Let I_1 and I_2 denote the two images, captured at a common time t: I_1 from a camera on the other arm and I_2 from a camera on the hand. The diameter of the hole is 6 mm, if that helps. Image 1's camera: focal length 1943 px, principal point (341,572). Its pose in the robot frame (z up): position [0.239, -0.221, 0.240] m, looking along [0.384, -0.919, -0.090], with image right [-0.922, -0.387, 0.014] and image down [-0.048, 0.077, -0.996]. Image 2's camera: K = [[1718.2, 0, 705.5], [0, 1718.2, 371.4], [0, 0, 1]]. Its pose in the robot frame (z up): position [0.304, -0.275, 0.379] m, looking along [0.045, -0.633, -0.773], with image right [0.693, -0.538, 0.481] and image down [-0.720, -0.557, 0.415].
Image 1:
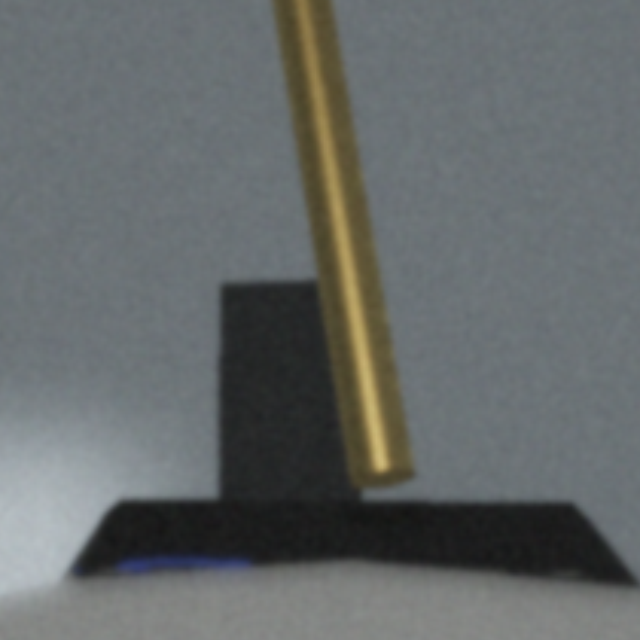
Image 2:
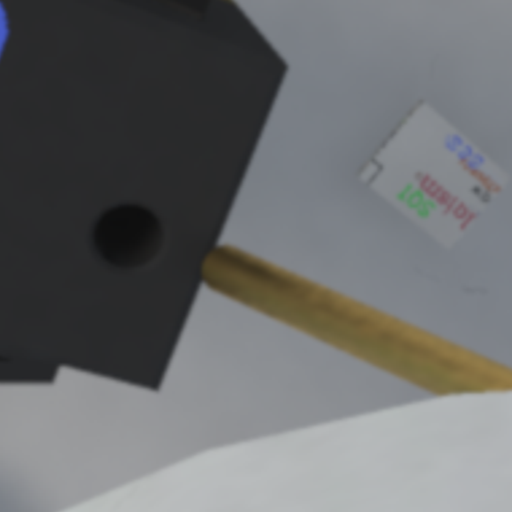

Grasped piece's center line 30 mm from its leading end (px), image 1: (316,85)
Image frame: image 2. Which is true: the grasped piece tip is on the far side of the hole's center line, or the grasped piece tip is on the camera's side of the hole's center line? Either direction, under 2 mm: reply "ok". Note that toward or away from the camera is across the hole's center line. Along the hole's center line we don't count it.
Far side
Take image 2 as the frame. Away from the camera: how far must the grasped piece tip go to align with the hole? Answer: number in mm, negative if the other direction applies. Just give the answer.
-5.3
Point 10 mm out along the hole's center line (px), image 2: (143,276)
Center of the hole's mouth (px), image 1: (391,516)
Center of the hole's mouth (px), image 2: (129,238)
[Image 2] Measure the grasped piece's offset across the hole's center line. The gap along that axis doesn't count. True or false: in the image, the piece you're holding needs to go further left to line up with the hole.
True
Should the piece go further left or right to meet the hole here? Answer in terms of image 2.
left
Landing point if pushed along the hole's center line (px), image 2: (220,263)
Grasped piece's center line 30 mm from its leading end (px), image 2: (452,372)
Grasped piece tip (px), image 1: (383,479)
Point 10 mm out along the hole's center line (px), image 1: (393,360)
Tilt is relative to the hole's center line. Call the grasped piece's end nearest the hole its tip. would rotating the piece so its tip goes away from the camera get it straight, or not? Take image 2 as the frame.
yes
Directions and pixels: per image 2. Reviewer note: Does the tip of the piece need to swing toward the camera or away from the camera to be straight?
The tip needs to swing 11° away from the camera.
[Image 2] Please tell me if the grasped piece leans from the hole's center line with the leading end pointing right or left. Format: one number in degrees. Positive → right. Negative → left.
-26
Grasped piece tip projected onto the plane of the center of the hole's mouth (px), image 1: (383,496)
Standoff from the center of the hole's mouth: 1.2 mm
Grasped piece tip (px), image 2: (222,268)
